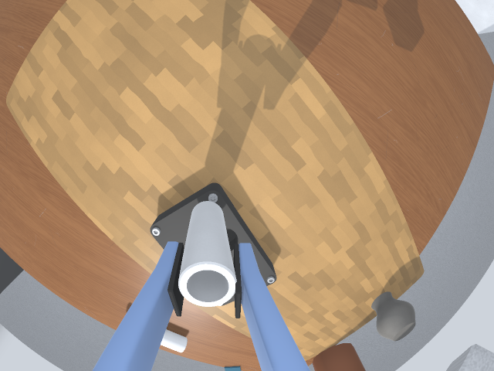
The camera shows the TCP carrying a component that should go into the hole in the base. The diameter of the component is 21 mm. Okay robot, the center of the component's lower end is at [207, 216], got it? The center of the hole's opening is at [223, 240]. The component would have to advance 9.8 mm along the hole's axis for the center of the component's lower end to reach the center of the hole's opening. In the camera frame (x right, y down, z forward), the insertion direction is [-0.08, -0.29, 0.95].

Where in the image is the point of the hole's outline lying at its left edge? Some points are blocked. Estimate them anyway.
[208, 238]
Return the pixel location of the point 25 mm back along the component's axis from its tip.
[207, 232]
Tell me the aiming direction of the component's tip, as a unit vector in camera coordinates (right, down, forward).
[-0.16, -0.21, 0.96]
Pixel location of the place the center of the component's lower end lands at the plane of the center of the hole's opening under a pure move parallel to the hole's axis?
[208, 210]
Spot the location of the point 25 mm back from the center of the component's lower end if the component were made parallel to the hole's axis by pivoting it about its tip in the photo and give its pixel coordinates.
[203, 235]
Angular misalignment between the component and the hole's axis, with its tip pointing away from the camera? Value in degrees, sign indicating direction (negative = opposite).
+5
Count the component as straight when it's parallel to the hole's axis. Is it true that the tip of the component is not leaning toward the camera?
Yes
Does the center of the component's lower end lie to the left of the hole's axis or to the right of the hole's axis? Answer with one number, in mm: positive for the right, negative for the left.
-12.5
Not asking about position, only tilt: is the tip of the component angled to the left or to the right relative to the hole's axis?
left
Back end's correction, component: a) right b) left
b
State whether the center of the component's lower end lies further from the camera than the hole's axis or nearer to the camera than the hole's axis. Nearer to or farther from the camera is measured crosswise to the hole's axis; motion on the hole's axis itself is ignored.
nearer
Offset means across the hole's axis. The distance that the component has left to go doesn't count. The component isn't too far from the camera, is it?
No, it isn't.
